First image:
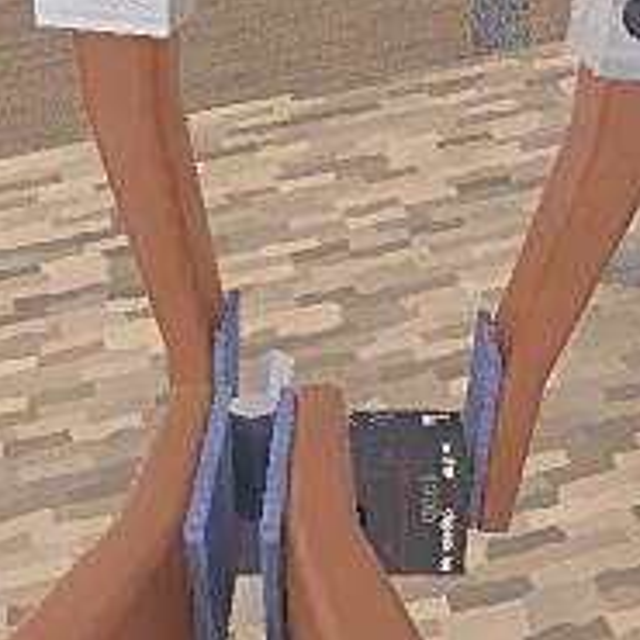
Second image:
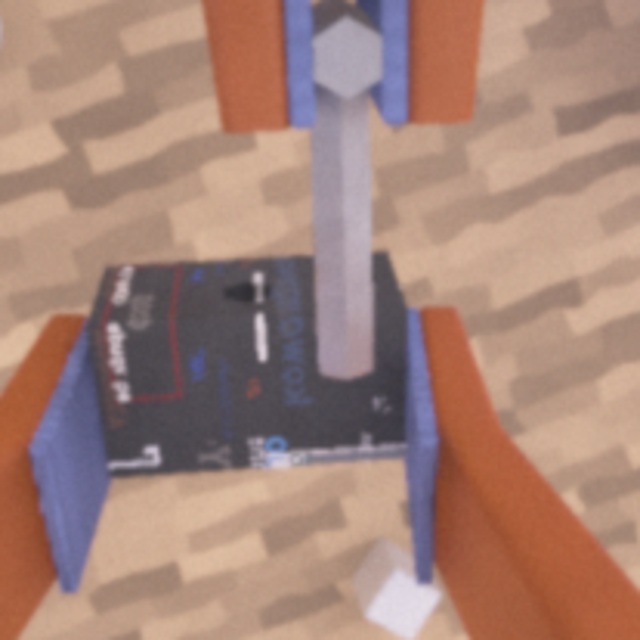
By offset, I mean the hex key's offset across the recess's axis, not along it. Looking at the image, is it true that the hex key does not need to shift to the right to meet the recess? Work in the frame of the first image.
No
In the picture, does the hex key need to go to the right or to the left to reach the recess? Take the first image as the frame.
It needs to go to the right.
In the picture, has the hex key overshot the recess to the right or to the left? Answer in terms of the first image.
It has overshot to the left.
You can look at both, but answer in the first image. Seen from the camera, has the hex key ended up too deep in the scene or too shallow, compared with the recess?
Too shallow
